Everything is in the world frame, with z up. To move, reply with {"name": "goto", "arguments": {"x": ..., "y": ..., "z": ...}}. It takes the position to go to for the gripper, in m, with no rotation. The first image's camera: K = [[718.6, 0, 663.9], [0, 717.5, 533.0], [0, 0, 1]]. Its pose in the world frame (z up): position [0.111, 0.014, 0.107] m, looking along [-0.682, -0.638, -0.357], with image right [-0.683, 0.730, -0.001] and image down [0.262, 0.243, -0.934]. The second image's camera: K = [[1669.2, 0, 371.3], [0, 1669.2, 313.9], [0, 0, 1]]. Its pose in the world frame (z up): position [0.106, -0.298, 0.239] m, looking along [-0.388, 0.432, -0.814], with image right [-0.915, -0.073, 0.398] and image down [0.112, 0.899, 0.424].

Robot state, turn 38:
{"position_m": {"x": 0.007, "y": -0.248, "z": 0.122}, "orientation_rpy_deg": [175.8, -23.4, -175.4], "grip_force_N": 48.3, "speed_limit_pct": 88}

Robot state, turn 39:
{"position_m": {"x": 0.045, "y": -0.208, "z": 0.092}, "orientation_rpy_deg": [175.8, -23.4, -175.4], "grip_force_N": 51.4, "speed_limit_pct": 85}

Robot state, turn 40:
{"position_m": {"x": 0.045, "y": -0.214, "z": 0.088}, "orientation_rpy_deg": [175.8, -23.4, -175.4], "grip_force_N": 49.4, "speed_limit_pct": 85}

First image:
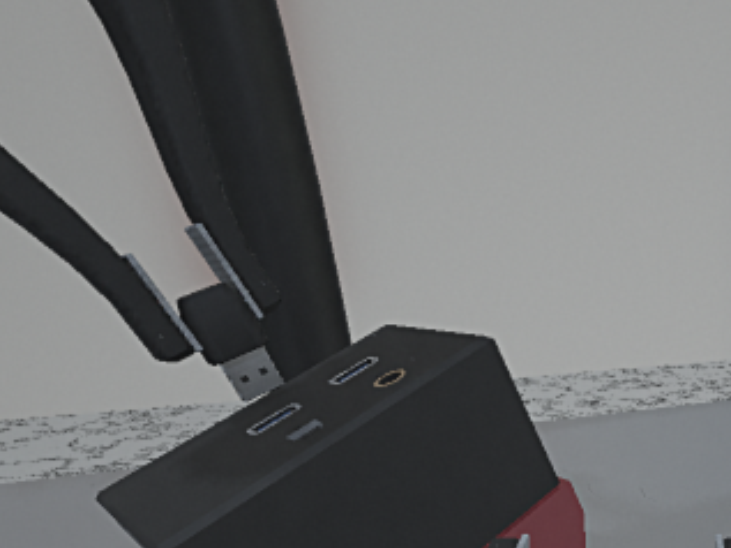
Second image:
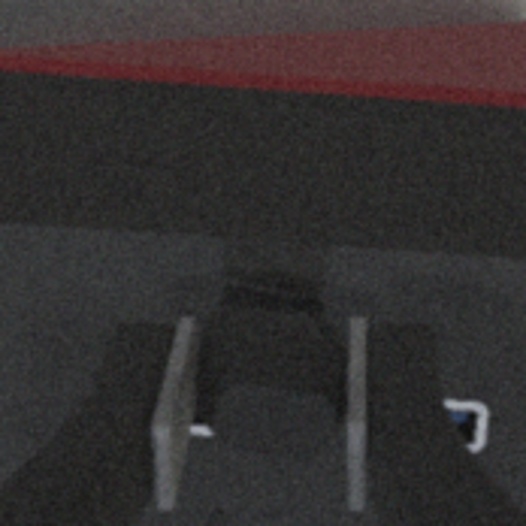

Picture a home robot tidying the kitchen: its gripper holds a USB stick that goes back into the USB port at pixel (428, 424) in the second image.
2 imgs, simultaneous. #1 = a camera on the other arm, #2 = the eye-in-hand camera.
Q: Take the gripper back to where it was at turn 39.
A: {"name": "goto", "arguments": {"x": 0.045, "y": -0.208, "z": 0.092}}
